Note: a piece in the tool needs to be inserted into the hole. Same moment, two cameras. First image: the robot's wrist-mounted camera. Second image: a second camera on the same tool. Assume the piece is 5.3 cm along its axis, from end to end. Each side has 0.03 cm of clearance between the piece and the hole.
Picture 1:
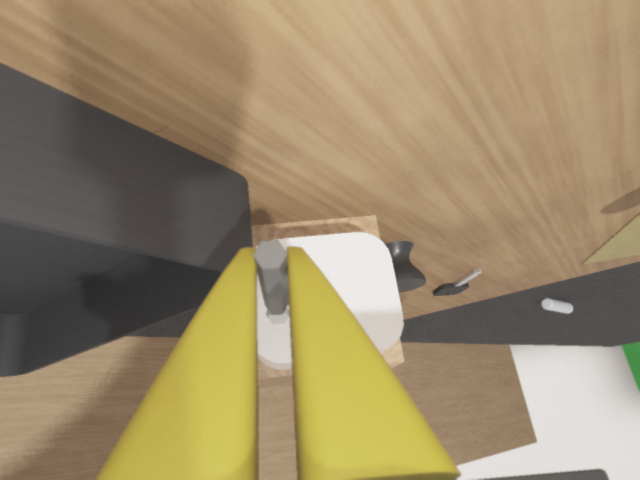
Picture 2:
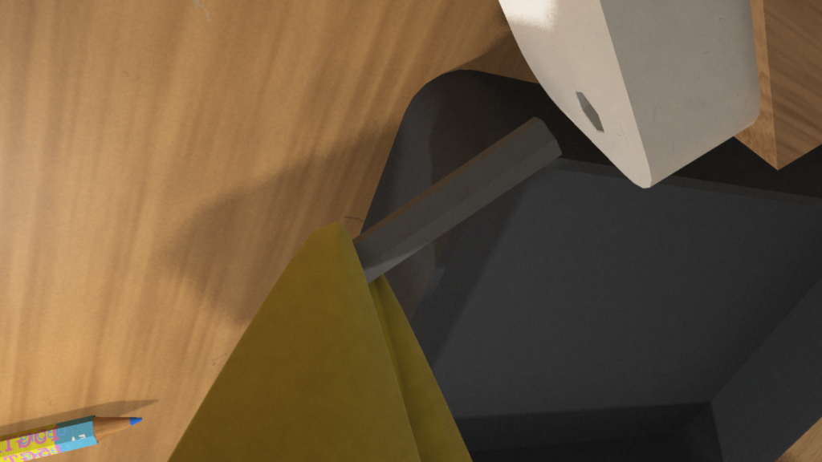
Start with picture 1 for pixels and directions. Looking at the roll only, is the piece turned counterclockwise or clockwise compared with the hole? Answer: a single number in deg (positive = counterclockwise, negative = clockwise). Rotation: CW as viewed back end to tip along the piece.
-3
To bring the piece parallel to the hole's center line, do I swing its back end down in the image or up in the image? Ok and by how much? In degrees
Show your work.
Tip at (276, 304)
50 mm back along its center line: (270, 258)
If it were straight, that would be at (274, 254)
The difference has a component of 3.8 px down in the image
At about 3.69 px/mm, that's 3.8 / 3.69 = 1.0 mm
Its back end leans asin(1.0 / 50) = 1° that way, so its tip points up in the image
Final answer: Up, 1°
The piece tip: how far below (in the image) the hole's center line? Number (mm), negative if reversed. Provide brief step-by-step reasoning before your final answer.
Tip at (276, 304), hole at (277, 312)
Gap along the axis ≈ 7.7 mm
Pushed straight in, it lands at (276, 310)
Its miss has a component of 2.4 px up in the image
Scale that way ≈ 2.64 px/mm
Offset = 2.4 / 2.64 = 0.9 mm
Final answer: -0.9
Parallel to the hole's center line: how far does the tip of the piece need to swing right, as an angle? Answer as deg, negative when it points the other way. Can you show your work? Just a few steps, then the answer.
Tip at (276, 304)
50 mm back along its center line: (270, 258)
If it were straight, that would be at (274, 254)
The difference has a component of 3.7 px left
At about 3.96 px/mm, that's 3.7 / 3.96 = 0.9 mm
Its back end leans asin(0.9 / 50) = 1° that way, so its tip points right
Final answer: -1
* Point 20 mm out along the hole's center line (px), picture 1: (277, 298)
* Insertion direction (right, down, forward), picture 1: [-0.07, 0.39, 0.92]
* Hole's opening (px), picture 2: (589, 112)
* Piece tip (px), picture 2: (548, 134)
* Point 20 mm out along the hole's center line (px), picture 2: (490, 174)
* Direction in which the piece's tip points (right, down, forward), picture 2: [0.83, -0.56, -0.10]
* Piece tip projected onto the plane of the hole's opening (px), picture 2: (586, 110)
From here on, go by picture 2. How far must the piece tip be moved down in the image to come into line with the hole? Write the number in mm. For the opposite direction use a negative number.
+0.4
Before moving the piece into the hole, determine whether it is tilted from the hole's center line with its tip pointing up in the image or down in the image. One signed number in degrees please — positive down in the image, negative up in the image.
-2
